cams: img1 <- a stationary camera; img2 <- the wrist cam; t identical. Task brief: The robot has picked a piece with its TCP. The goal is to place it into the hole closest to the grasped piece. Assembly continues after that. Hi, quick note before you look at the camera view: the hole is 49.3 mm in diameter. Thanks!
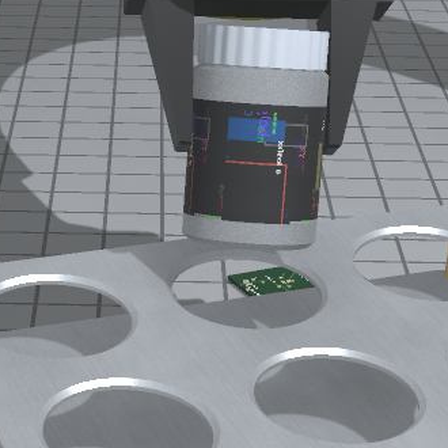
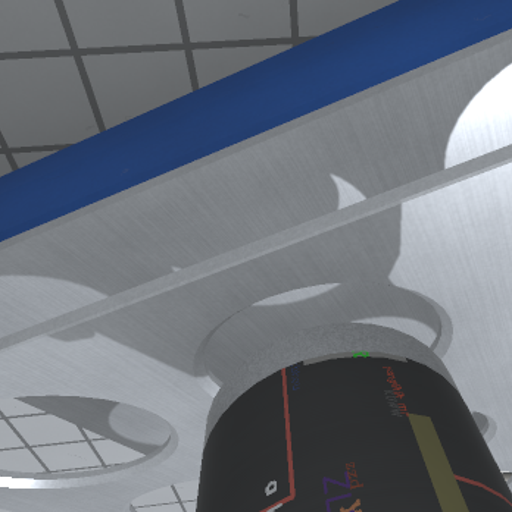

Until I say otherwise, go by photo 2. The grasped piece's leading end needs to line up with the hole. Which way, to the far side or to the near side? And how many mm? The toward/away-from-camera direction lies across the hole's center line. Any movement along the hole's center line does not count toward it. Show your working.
Photo 2: leading end at x=333, y=418, hole at x=326, y=359
Photo 1: leading end at x=247, y=242, hole at x=247, y=287
Let g be the gap along the axis, d the offset away from photo 2's camera, and s the offset to the right in photo 2
s ≈ -0.3 mm
In photo 2 it looks 9.6 mm out along the axis: 0.9 g + 0.44 d = 9.6
In photo 1 it looks 14.8 mm out along the axis: 0.87 g - 0.48 d + 0.07 s = 14.8
Solving: g = 13.7 mm, d = -6.1 mm
=> 6.1 mm to the far side
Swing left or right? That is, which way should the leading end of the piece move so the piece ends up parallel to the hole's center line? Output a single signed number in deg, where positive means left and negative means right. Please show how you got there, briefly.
Leading end at x=333, y=418
10 mm back along its center line: x=343, y=471
If it were straight, that would be at x=342, y=483
The difference has a component of 2.1 px right
At about 6.34 px/mm, that's 2.1 / 6.34 = 0.3 mm
Its rear end leans asin(0.3 / 10) = 2° that way, so its leading end points left
=> -2
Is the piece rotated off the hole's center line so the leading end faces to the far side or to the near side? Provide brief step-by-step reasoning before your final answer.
If it were straight, the piece would be seen about 70° from end-on
It's seen about 48° from end-on
Its rear end leans 70 - 48 = 22° to the near side, so its leading end points to the far side
=> Far side
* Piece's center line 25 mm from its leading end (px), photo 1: x=253, y=165
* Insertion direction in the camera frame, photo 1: [-0.04, 0.86, 0.50]
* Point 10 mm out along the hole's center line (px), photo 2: x=334, y=409
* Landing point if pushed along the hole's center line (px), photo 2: x=323, y=345
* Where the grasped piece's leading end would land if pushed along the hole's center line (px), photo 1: x=244, y=278
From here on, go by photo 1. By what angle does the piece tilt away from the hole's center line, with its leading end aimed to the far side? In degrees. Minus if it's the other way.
-21
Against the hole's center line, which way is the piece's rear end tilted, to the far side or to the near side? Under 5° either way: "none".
Far side
